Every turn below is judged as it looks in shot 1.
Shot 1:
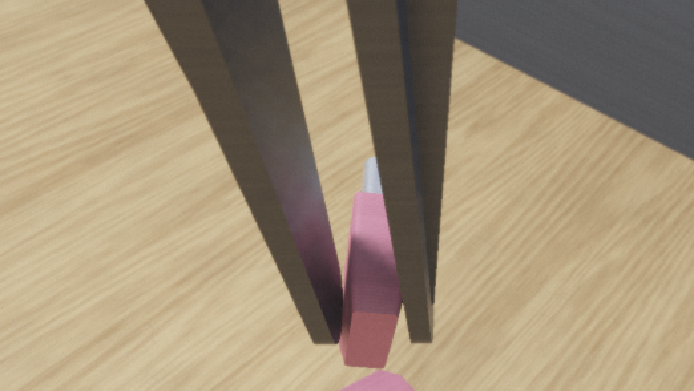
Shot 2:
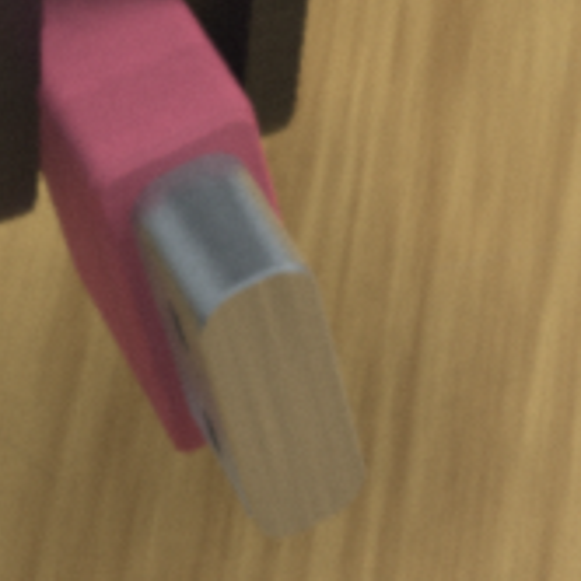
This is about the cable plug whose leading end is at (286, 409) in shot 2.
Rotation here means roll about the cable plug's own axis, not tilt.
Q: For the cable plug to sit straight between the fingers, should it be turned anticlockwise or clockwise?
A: Anticlockwise
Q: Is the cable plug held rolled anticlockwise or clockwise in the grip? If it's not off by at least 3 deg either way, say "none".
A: Clockwise
